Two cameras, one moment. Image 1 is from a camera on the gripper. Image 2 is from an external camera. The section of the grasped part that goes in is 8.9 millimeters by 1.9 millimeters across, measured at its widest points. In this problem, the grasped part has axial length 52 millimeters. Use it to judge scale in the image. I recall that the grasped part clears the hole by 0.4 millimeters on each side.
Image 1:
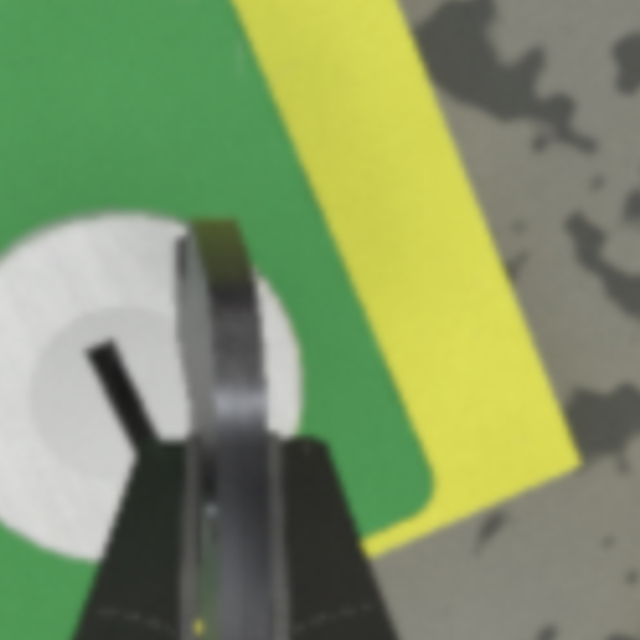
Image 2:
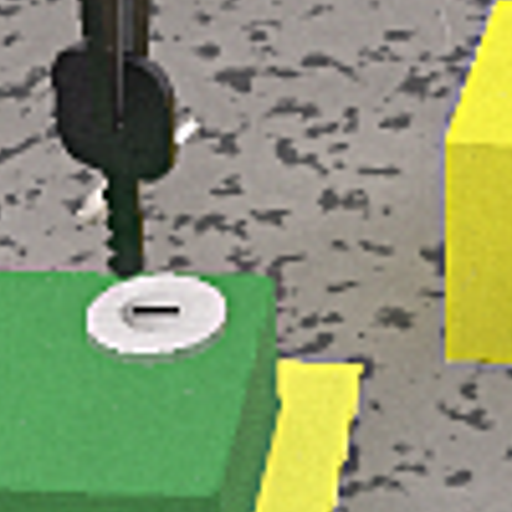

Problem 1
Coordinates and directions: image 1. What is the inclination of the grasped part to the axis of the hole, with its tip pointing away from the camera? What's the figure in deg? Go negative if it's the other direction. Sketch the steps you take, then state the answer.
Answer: Tip at (185, 277)
50 mm back along its center line: (240, 530)
If it were straight, that would be at (266, 492)
The difference has a component of 29.1 px further from the camera
At about 16.23 px/mm, that's 29.1 / 16.23 = 1.8 mm
Its tail end leans asin(1.8 / 50) = 2° that way, so its tip points nearer to the camera
Answer: -2
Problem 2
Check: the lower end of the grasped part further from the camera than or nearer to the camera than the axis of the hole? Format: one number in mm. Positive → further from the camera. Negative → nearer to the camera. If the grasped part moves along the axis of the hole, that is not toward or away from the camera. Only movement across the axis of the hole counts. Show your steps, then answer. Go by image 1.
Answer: Image 1: tip at (185, 277), hole at (122, 395)
Image 2: tip at (125, 276), hole at (155, 311)
Let g be the gap along the axis, d the offset away from image 1's camera, and s the offset to the right in image 1
s ≈ 7.3 mm
In image 1 it looks -7.9 mm out along the axis: 0.3 g + 0.95 d - 0.06 s = -7.9
In image 2 it looks 7.8 mm out along the axis: 0.85 g - 0.19 d + 0.5 s = 7.8
Solving: g = 2.9 mm, d = -8.8 mm
Answer: -8.8
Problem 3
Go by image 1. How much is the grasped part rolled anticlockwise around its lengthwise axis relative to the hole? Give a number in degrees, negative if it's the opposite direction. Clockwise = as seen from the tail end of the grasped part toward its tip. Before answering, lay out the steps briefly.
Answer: Across its tip, its midline runs from (173, 277) to (197, 276)
Matched to the hole, that would run from (174, 282) to (196, 272)
So it's rolled about 22° clockwise
Answer: -22
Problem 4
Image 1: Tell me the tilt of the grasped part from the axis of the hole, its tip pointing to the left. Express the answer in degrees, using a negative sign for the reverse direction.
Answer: -2
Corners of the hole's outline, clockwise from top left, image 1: (82, 350), (113, 336), (162, 440), (132, 453)
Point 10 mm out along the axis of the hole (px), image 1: (131, 434)
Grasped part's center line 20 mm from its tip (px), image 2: (120, 193)
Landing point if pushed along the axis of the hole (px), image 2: (126, 288)
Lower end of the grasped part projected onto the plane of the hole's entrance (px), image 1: (182, 268)
